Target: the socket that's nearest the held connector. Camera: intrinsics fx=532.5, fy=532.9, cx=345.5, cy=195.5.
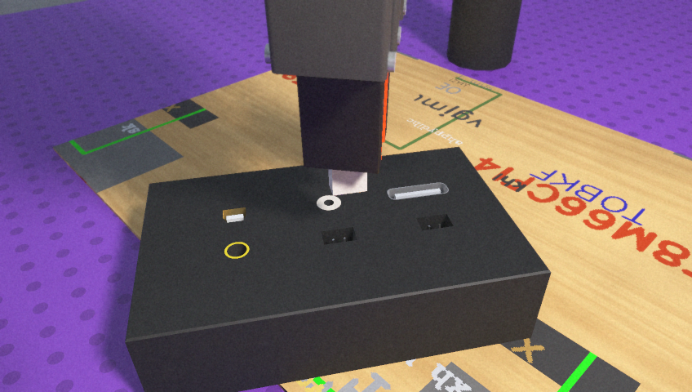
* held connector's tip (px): (347, 188)
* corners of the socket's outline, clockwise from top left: (320, 231), (352, 227), (357, 239), (324, 244)
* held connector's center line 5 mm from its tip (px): (347, 175)
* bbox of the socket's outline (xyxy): [320, 227, 357, 244]
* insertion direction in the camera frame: [0.01, 0.80, 0.60]
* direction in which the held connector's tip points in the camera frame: [0.02, 0.84, 0.54]
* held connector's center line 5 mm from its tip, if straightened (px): (347, 176)
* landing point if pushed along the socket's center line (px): (348, 243)
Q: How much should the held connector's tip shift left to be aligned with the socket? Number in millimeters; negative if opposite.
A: 3
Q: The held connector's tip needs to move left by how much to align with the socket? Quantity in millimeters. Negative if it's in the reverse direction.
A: 3
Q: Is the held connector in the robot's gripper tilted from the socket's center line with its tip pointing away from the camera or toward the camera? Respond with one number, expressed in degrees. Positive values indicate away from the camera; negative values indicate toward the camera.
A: -3.5
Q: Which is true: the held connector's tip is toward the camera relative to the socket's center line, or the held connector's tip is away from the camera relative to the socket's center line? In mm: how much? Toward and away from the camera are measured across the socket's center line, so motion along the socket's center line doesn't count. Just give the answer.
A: 4 mm toward
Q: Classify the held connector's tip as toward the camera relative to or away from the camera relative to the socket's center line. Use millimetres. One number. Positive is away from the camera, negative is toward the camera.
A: -4
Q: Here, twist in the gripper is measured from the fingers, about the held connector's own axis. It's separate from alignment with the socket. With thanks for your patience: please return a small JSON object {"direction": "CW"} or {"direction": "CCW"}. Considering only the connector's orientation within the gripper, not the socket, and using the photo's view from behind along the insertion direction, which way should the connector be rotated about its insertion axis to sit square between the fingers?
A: {"direction": "CW"}
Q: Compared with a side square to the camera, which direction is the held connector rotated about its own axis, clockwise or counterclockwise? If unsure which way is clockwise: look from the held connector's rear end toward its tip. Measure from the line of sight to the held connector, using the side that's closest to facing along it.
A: counterclockwise
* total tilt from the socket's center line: 3.6 deg
